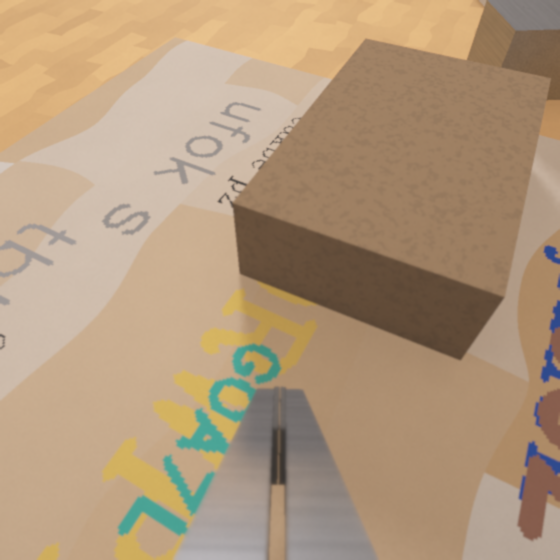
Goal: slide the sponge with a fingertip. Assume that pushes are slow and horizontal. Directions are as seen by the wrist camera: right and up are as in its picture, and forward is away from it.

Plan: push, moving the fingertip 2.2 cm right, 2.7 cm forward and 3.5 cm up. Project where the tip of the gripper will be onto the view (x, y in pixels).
[358, 258]

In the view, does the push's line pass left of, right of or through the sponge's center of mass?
Through it

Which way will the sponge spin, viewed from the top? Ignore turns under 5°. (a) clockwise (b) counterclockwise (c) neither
c

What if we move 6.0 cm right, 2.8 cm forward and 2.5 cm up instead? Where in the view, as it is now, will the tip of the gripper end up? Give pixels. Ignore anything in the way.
[492, 292]

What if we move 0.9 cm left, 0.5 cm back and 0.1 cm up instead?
[235, 413]

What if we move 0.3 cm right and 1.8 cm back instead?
[294, 440]
